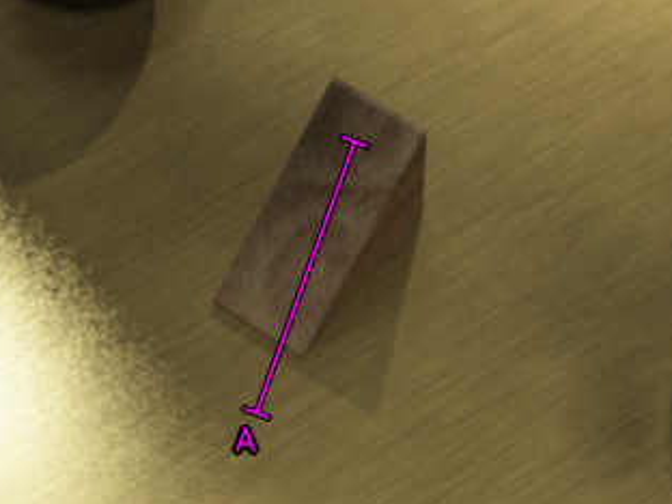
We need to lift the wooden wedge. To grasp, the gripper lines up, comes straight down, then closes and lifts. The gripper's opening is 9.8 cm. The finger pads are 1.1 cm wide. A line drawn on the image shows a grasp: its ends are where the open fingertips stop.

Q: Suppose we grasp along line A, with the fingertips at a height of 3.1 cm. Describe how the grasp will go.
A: A finger hits the wooden wedge on the way in.
